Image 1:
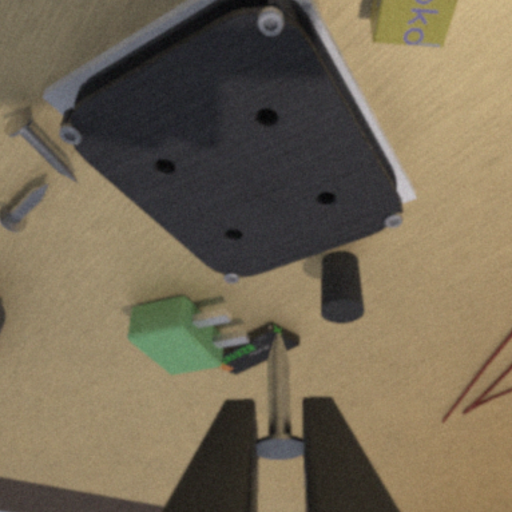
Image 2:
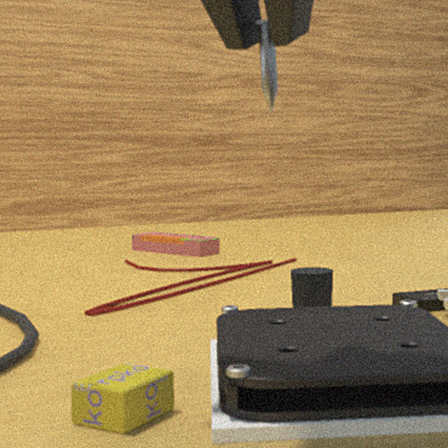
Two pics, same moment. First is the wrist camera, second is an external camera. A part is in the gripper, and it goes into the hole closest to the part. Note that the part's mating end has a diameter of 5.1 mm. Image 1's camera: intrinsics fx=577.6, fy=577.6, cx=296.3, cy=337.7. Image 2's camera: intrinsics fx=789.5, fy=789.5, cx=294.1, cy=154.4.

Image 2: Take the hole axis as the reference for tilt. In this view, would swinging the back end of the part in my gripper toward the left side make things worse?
Yes

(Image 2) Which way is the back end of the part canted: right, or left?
It's canted left.

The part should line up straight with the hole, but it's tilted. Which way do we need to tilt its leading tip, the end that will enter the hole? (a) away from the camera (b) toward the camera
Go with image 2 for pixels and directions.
b

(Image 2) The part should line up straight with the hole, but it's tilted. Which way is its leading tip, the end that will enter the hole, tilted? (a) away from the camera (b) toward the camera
a

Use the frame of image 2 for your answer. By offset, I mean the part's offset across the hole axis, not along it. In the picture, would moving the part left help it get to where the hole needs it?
No
